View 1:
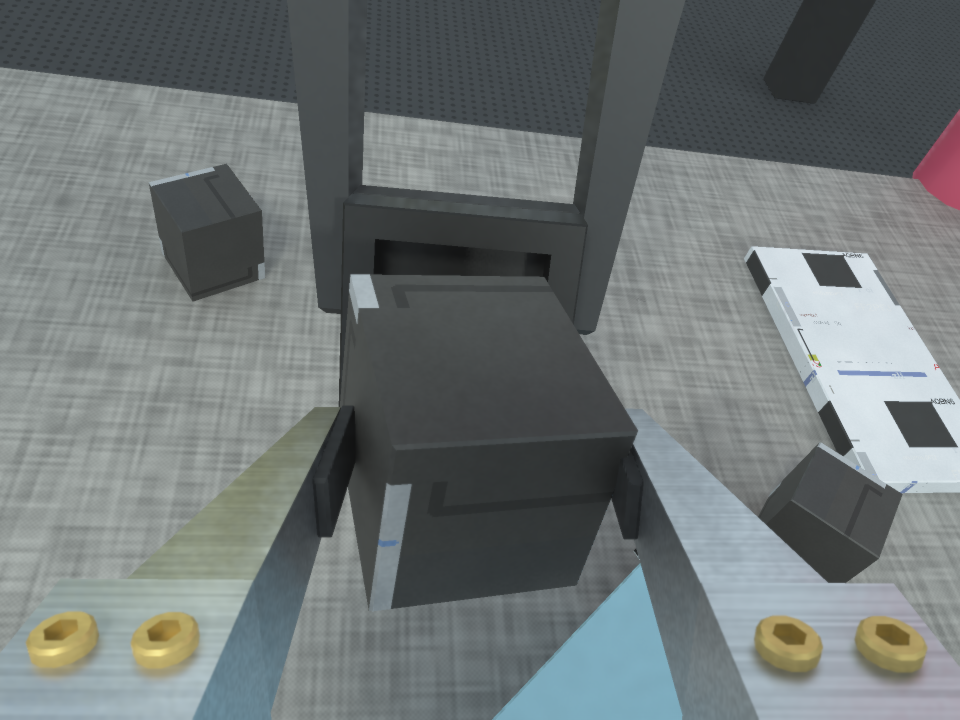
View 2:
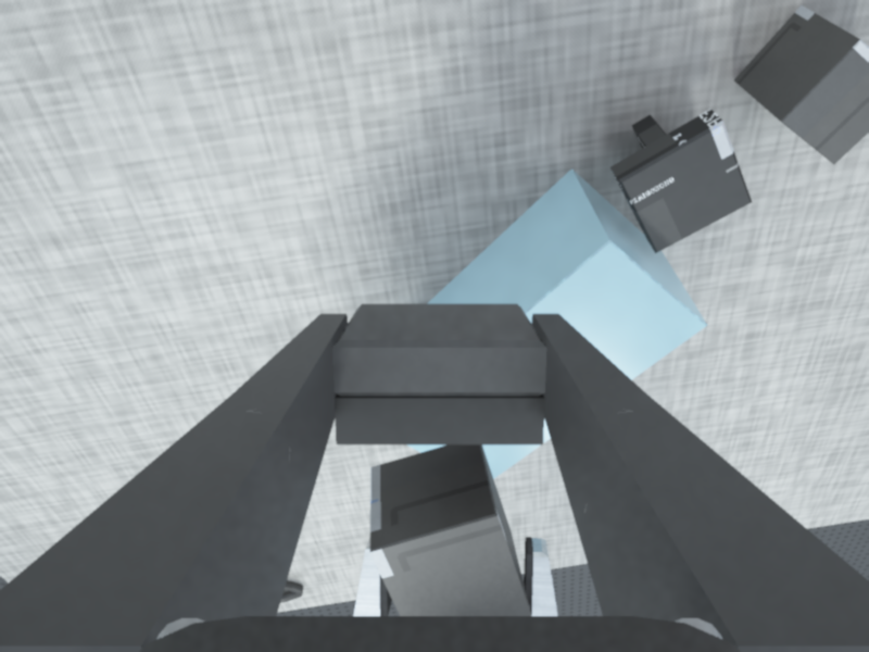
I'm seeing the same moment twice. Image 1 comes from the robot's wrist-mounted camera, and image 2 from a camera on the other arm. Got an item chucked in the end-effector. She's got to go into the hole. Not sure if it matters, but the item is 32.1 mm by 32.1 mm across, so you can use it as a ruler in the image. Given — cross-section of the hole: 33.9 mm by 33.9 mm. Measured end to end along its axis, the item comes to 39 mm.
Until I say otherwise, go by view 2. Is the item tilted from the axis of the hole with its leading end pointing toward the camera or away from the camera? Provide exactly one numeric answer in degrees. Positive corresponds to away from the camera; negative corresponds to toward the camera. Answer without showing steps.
-15.9
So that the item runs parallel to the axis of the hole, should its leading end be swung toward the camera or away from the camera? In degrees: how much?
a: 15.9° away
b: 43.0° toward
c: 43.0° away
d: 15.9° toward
a
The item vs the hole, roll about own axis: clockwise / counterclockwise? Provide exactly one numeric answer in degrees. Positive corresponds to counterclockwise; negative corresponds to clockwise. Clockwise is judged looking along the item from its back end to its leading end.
-2.8
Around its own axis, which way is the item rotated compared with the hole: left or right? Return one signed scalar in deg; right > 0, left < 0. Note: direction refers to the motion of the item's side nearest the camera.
2.8
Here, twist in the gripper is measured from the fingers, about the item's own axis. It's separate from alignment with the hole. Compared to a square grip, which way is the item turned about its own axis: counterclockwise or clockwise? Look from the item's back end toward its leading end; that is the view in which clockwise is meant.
Clockwise
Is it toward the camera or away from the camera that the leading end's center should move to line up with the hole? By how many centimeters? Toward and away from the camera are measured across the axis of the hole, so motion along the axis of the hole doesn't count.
0.25 cm away
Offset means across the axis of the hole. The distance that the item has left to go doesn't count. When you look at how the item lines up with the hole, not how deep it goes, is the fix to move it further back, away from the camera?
Yes
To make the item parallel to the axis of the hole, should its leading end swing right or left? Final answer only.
Right
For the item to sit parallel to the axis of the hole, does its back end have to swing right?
No
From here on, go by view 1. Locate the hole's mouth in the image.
(456, 330)
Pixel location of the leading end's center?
(436, 354)
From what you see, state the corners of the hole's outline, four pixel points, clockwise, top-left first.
(374, 238), (551, 254), (531, 413), (368, 399)
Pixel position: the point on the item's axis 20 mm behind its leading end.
(464, 432)
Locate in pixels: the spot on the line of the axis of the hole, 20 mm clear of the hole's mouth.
(453, 368)
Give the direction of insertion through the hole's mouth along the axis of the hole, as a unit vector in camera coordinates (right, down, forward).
[0.00, -0.37, 0.93]
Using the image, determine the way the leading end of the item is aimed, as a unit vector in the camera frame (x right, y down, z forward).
[-0.26, -0.61, 0.75]
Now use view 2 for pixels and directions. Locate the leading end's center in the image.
(428, 488)
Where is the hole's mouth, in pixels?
(439, 410)
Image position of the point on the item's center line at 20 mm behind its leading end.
(449, 542)
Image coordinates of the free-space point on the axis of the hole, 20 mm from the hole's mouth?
(439, 482)
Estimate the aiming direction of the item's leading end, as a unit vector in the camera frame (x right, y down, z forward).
[-0.28, -0.84, -0.46]
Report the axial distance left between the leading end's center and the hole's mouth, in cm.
2.04
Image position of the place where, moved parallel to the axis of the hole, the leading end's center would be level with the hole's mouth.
(427, 414)
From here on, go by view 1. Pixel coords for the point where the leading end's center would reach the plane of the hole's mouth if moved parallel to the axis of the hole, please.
(442, 316)
